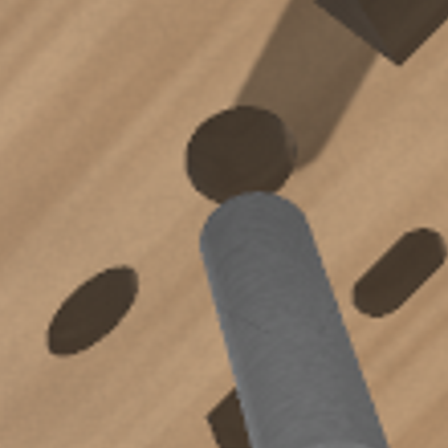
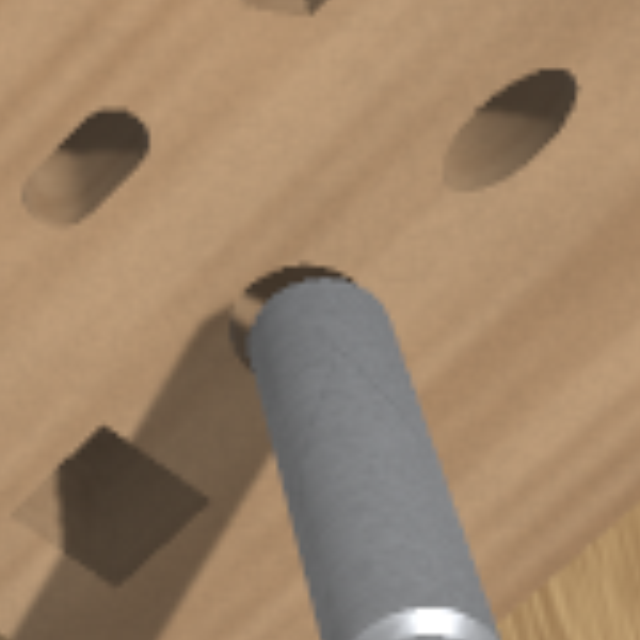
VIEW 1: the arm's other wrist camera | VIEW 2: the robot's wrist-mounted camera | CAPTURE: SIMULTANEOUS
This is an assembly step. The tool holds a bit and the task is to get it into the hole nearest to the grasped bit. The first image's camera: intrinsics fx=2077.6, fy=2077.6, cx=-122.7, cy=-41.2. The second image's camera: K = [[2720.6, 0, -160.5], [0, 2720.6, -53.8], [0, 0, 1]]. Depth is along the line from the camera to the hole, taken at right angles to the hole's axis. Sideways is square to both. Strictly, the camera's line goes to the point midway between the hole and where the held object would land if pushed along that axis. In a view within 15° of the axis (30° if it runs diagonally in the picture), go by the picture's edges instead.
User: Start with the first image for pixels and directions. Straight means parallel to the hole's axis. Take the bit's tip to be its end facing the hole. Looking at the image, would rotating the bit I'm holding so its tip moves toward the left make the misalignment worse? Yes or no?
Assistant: No
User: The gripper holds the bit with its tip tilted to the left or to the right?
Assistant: The tip is tilted to the right.
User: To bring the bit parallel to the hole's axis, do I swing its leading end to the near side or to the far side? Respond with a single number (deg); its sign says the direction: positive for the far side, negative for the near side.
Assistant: 1
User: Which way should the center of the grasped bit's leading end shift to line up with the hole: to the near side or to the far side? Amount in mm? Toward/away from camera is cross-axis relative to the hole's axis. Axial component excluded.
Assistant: Near side, 4.2 mm
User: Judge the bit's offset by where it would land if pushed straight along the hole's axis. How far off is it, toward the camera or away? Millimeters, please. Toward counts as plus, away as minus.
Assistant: -4.2 mm
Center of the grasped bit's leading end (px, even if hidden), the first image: (253,234)
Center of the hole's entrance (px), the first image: (240,156)
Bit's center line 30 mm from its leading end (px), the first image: (310,419)
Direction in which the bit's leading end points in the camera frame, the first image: [0.00, -0.41, 0.91]
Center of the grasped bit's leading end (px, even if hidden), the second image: (317,332)
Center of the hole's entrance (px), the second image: (301,326)
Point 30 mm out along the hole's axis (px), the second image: (352,567)
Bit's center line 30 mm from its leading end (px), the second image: (390,577)
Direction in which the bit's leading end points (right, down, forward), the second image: [0.00, -0.41, 0.91]
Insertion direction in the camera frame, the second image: [0.03, -0.43, 0.90]
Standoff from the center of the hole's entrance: 7.7 mm
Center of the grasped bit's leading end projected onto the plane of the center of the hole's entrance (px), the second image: (305,277)
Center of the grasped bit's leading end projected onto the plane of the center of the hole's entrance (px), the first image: (238,196)
